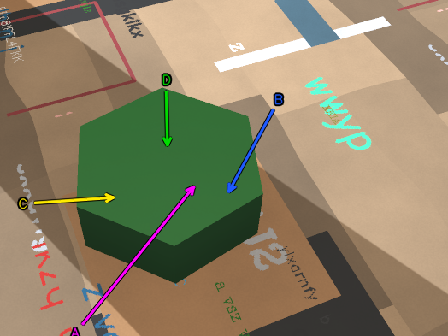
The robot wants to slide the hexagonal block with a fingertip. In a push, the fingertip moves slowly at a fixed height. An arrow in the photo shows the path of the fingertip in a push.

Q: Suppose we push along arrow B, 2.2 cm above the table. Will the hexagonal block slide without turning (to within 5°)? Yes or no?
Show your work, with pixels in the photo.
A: The push goes from (272, 110) to (228, 191).
In the photo, it goes mostly down.
The center of mass is at (168, 179). Projected to the push's height, it's at (168, 170).
The push's line passes right of the center of mass.
Pushing down, right of the center of mass, turns it clockwise.
Answer: No
